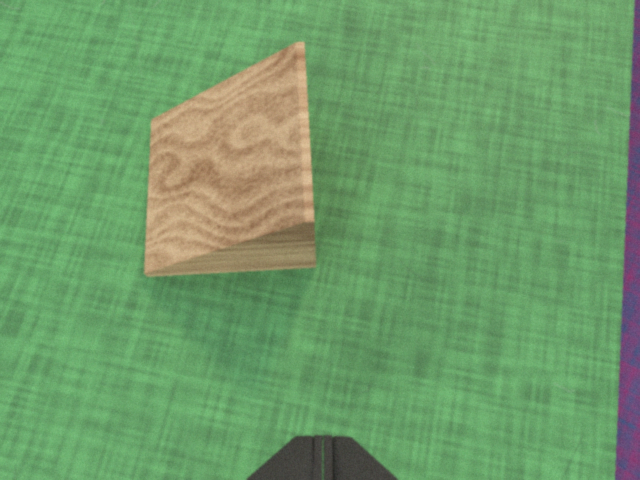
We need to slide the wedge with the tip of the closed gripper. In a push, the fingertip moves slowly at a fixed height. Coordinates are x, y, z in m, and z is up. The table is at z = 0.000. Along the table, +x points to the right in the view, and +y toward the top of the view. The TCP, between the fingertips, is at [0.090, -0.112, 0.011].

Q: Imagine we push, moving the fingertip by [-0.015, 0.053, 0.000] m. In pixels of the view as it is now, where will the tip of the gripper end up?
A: [262, 222]

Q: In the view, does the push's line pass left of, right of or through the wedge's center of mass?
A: Through it

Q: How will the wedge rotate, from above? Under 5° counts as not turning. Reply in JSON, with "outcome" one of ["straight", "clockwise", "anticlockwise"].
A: {"outcome": "straight"}
